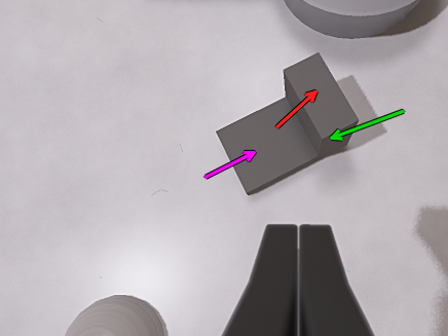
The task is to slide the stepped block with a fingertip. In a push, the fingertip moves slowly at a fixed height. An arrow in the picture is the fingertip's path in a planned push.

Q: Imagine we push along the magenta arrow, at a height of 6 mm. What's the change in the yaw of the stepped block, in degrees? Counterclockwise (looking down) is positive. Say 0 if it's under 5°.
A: 0

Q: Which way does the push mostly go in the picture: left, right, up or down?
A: right

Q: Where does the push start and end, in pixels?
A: From (206, 176) to (253, 152)
